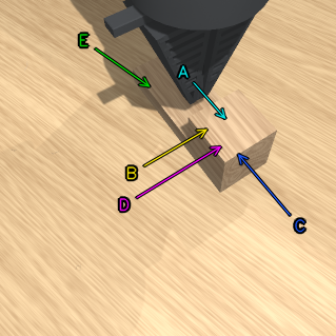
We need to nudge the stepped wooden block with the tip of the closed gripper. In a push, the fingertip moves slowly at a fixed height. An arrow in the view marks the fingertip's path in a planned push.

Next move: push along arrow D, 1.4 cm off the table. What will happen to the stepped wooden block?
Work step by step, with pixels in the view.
The push goes from (136, 197) to (220, 147).
In the view, it goes mostly right.
The center of mass is at (207, 121).
The push's line passes below the center of mass.
Pushing right, below the center of mass, turns it counterclockwise.
Answer: It slides, and turns counterclockwise by about 25° (seen from above).
